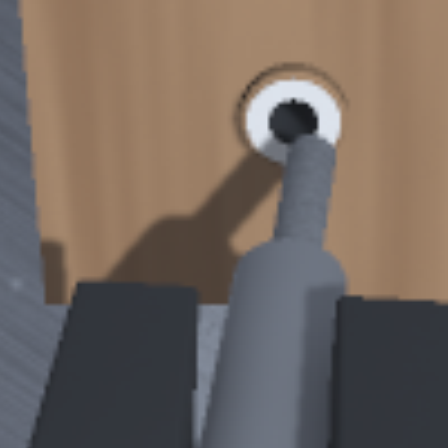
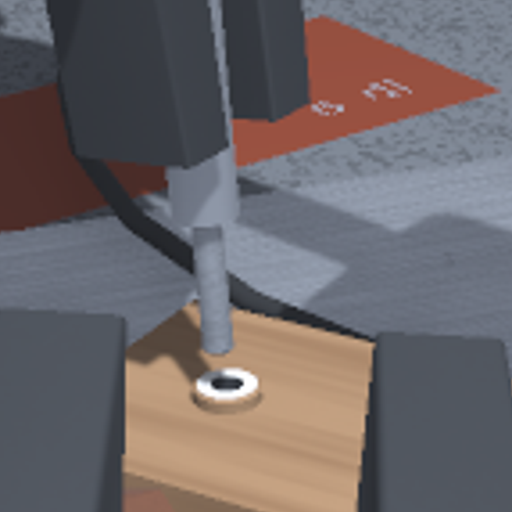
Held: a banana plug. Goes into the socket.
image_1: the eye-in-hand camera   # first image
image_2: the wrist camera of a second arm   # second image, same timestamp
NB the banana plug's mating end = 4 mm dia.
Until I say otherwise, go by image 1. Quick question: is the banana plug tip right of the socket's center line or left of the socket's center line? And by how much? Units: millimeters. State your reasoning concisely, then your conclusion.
Tip at [312, 150], socket at [293, 122]
Gap along the axis ≈ 5.4 mm
Pushed straight in, it lands at [313, 121]
Its miss has a component of 20.1 px right
Scale that way ≈ 11.82 px/mm
Offset = 20.1 / 11.82 = 1.7 mm
Final answer: Right, 1.7 mm
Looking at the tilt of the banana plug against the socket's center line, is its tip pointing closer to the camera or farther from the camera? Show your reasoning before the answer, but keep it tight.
If it were straight, the banana plug would be seen about 27° from end-on
It's seen about 34° from end-on
Its rear end leans 34 - 27 = 7° farther from the camera, so its tip points closer to the camera
Final answer: Closer
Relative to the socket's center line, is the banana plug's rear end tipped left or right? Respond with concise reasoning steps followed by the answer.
Tip at [312, 150]
30 mm back along its center line: [273, 389]
If it were straight, that would be at [307, 347]
The difference has a component of 32.4 px left
At about 14.36 px/mm, that's 32.4 / 14.36 = 2.3 mm
Its rear end leans asin(2.3 / 30) = 4° that way, so its tip points right
Final answer: Left
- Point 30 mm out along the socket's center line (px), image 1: [284, 307]
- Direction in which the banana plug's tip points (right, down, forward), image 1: [0.07, -0.61, 0.79]
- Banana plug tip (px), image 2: [219, 352]
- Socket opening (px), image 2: [226, 383]
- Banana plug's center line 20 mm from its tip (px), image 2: [204, 201]
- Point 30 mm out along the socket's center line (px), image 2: [219, 169]
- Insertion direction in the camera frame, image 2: [0.00, 0.90, 0.44]
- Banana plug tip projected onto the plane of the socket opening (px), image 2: [220, 389]
